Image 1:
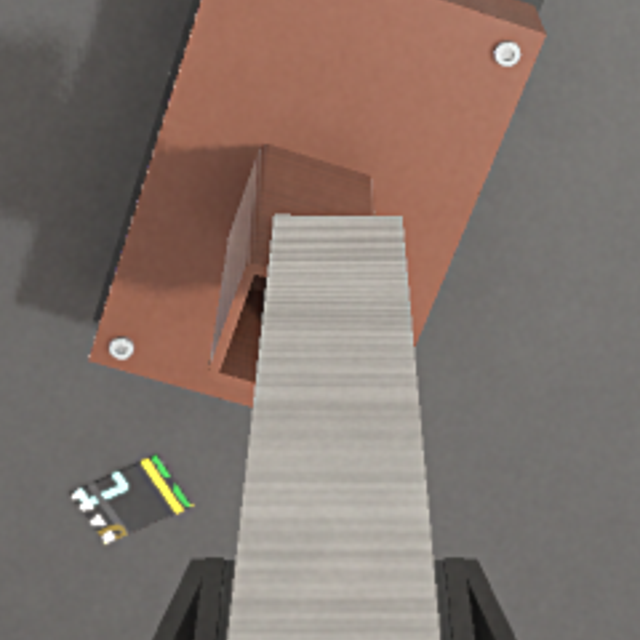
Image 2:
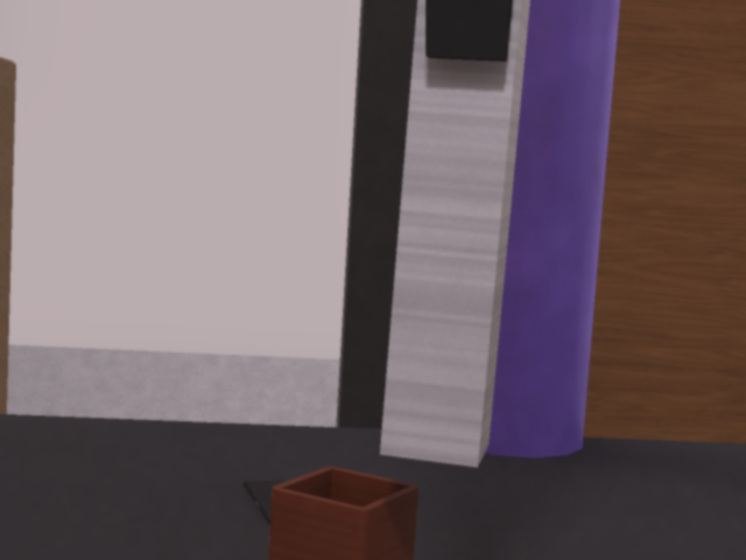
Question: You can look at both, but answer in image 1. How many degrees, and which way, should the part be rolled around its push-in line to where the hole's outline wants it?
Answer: 19° clockwise.

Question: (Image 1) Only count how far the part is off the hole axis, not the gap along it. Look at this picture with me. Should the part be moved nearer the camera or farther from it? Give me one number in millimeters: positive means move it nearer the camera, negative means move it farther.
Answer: -18.8 mm

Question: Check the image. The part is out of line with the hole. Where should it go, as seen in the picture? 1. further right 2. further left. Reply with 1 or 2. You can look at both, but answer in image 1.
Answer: 2
